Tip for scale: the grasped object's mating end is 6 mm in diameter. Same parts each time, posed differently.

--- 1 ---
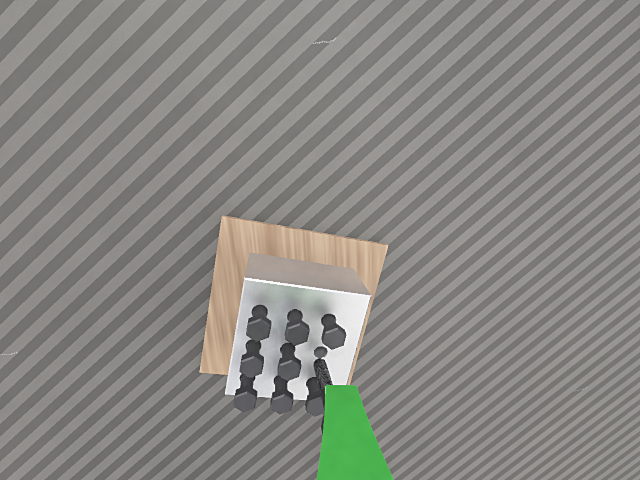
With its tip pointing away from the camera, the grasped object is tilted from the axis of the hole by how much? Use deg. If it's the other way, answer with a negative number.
7
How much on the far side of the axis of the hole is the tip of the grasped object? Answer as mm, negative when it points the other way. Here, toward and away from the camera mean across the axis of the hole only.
1
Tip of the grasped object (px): [319, 363]
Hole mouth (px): [320, 352]

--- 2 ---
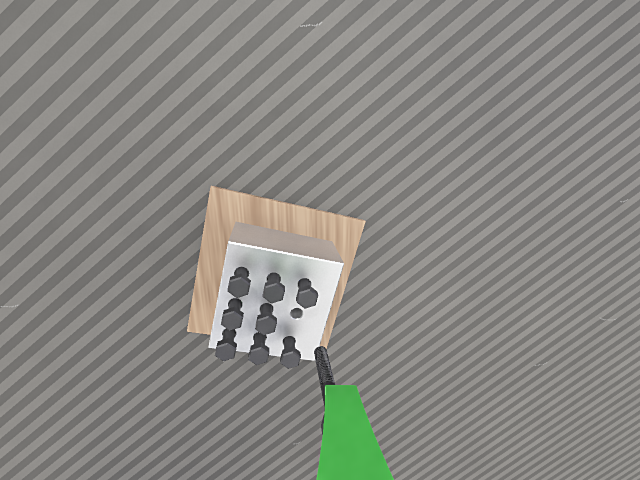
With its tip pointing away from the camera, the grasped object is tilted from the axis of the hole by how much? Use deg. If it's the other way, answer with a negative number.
0
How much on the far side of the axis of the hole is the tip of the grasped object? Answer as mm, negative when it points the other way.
4
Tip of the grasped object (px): [320, 351]
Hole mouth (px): [296, 313]

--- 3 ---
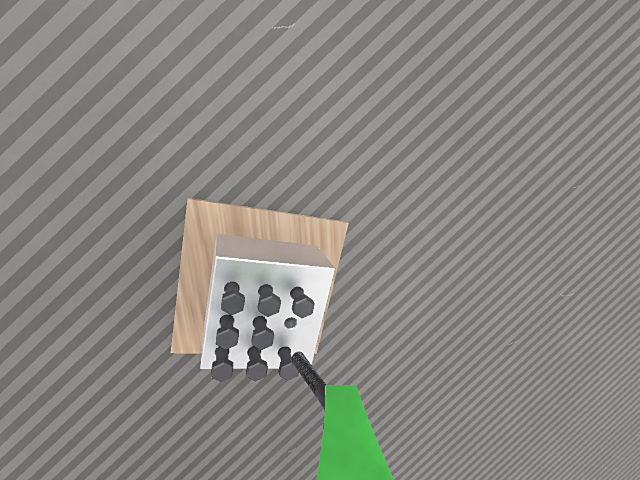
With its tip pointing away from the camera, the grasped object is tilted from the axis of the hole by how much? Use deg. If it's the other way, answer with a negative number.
-3
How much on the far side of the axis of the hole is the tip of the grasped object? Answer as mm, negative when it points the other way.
-1
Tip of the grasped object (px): [297, 356]
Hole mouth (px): [290, 323]

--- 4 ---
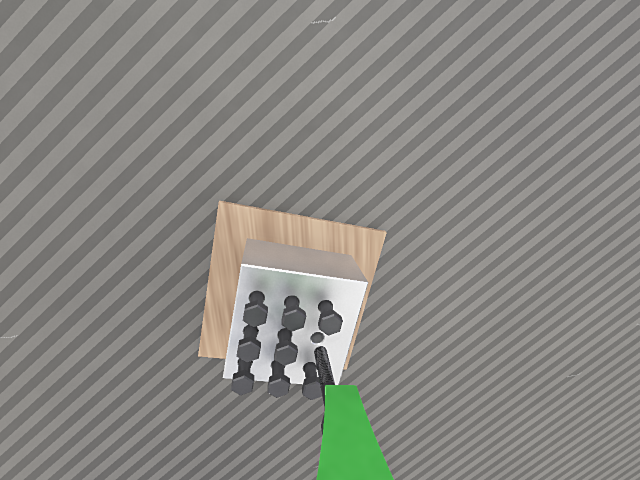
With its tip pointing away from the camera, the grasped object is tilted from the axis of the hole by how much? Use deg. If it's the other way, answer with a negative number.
0
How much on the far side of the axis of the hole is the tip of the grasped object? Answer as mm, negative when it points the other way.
0
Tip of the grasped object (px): [320, 351]
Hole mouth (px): [317, 338]

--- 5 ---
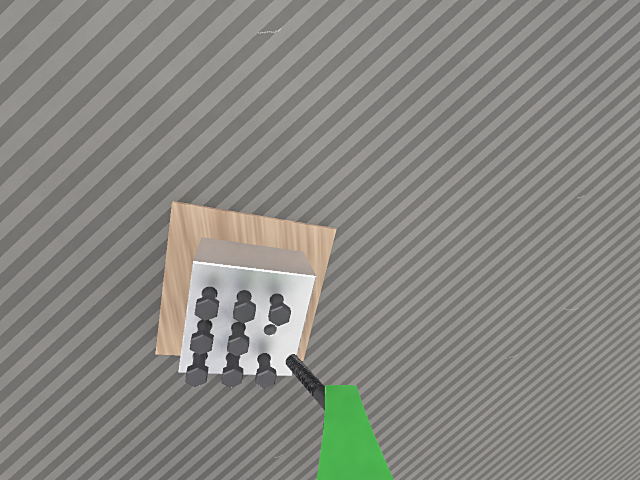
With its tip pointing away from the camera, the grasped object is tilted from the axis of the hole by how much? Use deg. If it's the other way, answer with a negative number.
-3
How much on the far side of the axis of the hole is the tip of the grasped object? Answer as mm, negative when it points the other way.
-1
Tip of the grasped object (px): [291, 359]
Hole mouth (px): [270, 330]

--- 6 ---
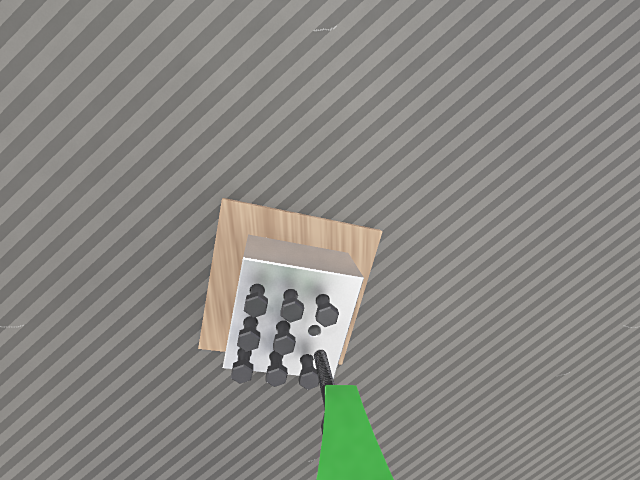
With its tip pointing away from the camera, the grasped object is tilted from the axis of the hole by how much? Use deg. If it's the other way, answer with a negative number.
2
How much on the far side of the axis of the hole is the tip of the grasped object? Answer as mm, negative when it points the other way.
1
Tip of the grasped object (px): [320, 354]
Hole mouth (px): [314, 330]

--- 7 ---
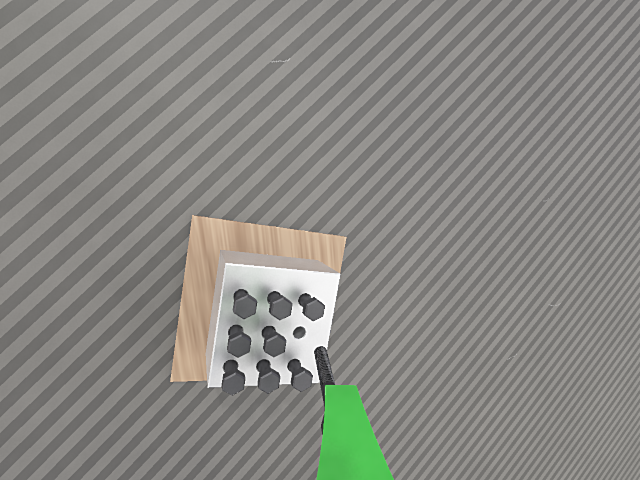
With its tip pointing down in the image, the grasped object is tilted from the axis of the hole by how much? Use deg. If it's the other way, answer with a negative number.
-10
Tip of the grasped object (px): [320, 351]
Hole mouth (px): [299, 333]

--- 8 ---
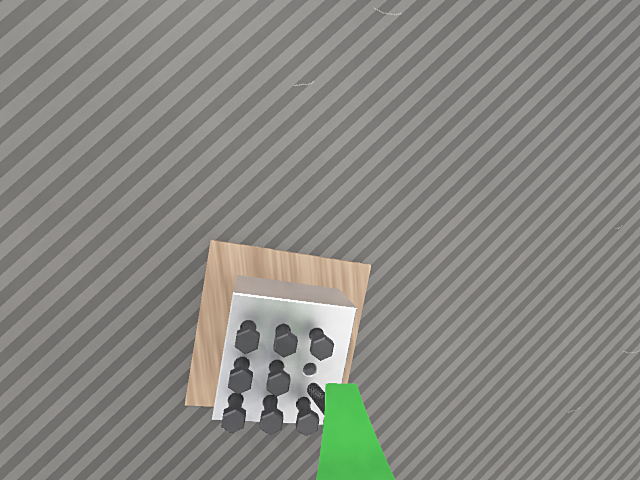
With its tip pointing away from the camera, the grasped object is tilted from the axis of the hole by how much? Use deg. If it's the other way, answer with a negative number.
15
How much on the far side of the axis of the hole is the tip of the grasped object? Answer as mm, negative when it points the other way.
6
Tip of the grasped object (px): [313, 389]
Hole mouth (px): [309, 369]
